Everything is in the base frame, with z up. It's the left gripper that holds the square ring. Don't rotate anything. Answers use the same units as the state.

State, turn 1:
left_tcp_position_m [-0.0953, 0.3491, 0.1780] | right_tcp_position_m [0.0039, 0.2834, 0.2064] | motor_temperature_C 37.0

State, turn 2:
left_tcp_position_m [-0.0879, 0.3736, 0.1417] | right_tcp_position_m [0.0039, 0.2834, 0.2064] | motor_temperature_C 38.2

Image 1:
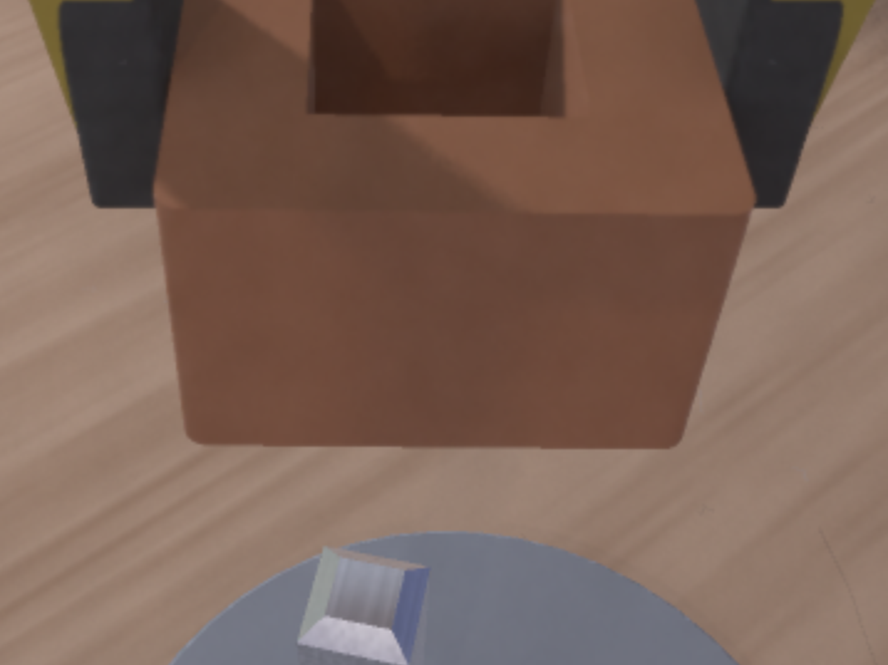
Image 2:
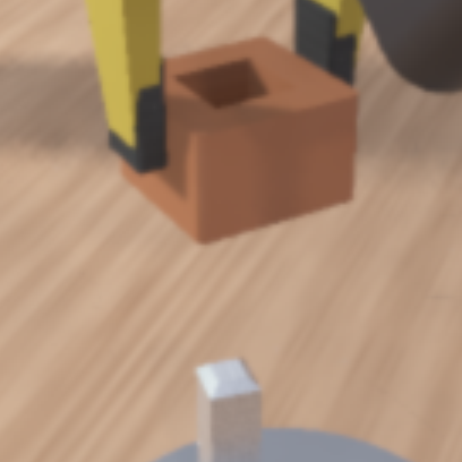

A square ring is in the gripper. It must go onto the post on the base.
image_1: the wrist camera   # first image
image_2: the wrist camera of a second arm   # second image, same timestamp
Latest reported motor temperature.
38.2 C
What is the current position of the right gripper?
[0.0039, 0.2834, 0.2064]
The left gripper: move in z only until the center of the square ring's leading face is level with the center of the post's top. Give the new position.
[-0.0879, 0.3736, 0.1050]
